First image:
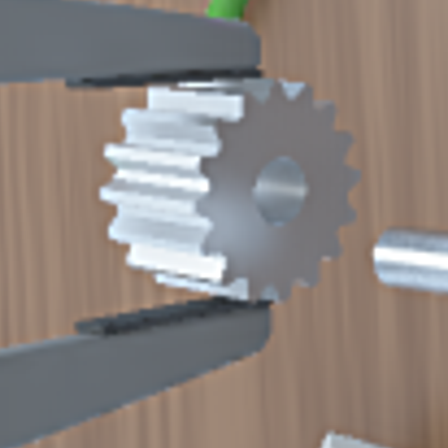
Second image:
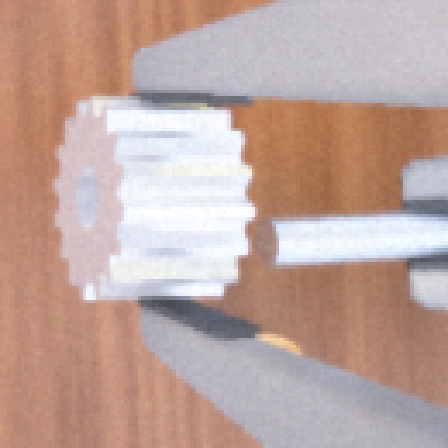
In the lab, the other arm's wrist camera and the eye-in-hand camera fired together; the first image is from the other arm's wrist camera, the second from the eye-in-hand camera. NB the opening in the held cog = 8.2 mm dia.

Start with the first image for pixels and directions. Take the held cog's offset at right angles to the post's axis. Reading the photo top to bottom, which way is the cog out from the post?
Toward the top
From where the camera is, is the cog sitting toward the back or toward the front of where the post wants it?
front
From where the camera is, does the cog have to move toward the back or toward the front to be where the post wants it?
back
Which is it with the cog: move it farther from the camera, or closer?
Move it farther from the camera, 7.9 mm.
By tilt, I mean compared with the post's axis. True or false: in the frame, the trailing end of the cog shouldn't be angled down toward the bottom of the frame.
False
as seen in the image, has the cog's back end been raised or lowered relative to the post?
it's been raised.
